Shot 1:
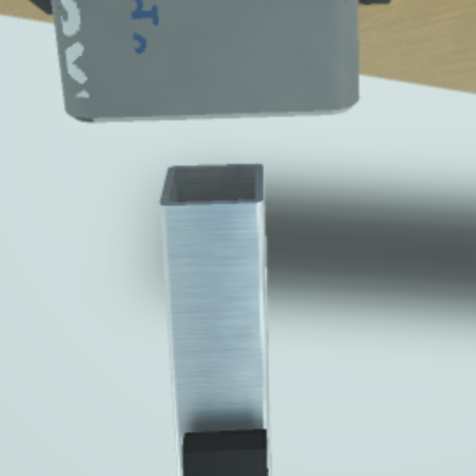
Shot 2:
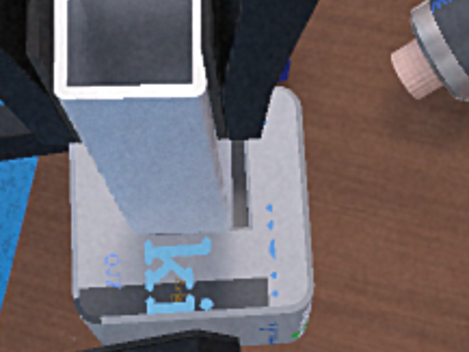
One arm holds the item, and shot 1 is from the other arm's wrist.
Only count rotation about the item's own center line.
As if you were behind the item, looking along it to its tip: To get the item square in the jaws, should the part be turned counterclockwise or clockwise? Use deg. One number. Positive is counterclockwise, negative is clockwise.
0
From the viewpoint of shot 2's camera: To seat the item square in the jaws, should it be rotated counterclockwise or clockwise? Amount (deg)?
0°
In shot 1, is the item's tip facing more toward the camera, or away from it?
toward
